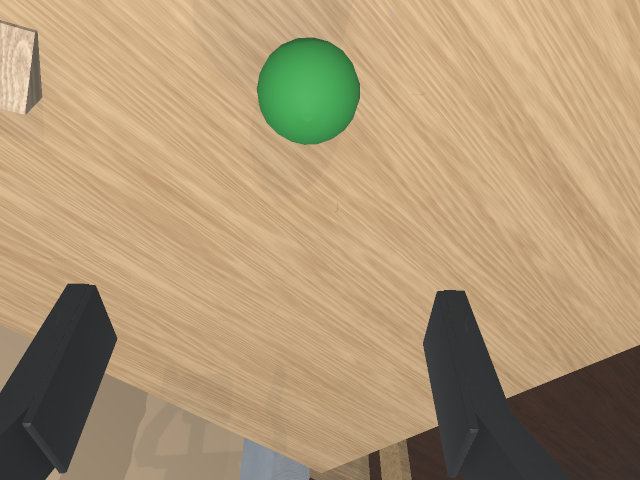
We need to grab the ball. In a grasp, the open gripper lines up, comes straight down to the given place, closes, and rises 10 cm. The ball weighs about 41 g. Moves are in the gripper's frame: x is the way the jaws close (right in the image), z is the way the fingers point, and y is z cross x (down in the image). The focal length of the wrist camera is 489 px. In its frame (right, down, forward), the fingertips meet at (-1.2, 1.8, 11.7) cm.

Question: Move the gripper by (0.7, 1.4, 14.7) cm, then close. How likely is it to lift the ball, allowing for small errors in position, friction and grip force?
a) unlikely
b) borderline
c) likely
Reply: b
